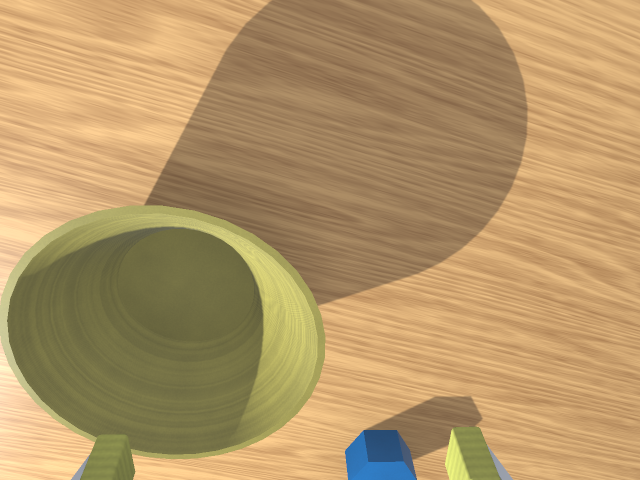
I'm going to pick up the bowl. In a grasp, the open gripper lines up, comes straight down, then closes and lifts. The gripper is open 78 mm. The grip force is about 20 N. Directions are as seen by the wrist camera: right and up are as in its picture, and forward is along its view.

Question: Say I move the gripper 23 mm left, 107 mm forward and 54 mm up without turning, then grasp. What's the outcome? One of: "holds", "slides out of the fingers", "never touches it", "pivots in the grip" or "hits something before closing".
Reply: pivots in the grip

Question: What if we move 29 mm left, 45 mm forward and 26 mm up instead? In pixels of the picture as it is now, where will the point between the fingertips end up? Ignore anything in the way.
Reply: (211, 318)
